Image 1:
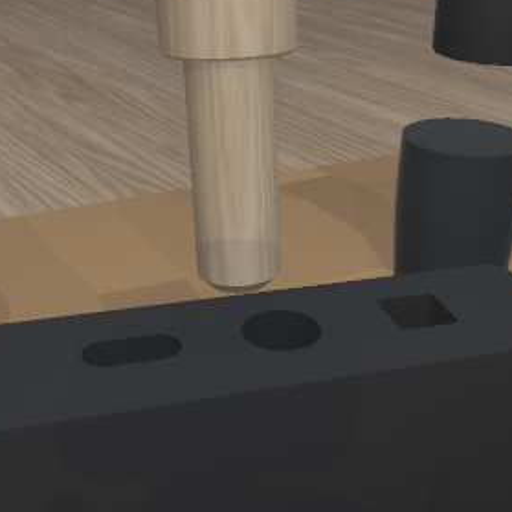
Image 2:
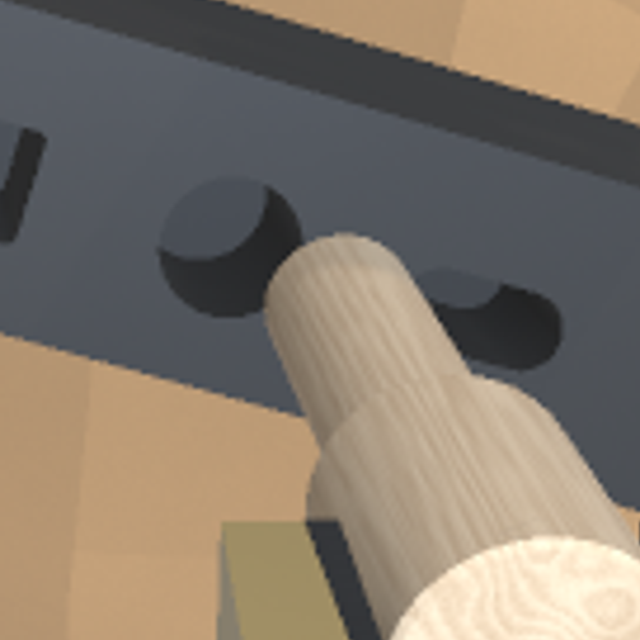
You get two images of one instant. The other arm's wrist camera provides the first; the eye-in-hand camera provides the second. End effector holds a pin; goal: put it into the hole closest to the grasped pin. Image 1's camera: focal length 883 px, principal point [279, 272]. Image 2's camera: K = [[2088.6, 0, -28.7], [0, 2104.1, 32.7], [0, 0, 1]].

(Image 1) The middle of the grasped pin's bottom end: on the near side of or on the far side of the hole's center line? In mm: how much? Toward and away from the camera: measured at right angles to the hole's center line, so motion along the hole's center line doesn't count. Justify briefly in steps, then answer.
Image 1: tip at [239, 281], hole at [281, 329]
Image 2: tip at [334, 296], hole at [230, 248]
Let g be the gap along the axis, d the offset away from image 1's camera, and s the offset to the right in image 1
s ≈ -6.8 mm
In image 1 it looks 7.2 mm out along the axis: 0.86 g + 0.5 d + 0.01 s = 7.2
In image 2 it looks 5.6 mm across the axis (right is positive): -0.9 d - 0.43 s = 5.6
Solving: g = 10.2 mm, d = -3.0 mm
Answer: near side, 3.0 mm
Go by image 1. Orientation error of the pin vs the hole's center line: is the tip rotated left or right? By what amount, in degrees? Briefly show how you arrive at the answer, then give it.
Tip at [239, 281]
30 mm back along its center line: [230, 88]
If it were straight, that would be at [241, 91]
The difference has a component of 12.2 px left
At about 7.06 px/mm, that's 12.2 / 7.06 = 1.7 mm
Its back end leans asin(1.7 / 30) = 3° that way, so its tip points right
Answer: right, 3°
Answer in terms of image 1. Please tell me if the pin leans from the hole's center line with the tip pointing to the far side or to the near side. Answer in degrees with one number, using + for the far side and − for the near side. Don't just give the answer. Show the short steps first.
If it were straight, the pin would be seen about 63° from end-on
It's seen about 68° from end-on
Its back end leans 68 - 63 = 5° to the far side, so its tip points to the near side
Answer: -5
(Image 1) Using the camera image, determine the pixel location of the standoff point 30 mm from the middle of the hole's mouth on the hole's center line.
[287, 155]
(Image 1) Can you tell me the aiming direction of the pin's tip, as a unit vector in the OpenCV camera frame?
[0.03, 0.93, 0.37]
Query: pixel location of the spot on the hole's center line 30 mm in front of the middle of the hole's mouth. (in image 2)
[296, 361]
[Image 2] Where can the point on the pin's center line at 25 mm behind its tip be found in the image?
[405, 431]
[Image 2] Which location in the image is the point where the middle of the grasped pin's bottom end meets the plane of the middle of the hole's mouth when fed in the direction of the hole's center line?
[310, 261]
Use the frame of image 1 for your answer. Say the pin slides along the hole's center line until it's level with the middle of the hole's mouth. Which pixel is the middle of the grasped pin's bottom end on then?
[239, 338]
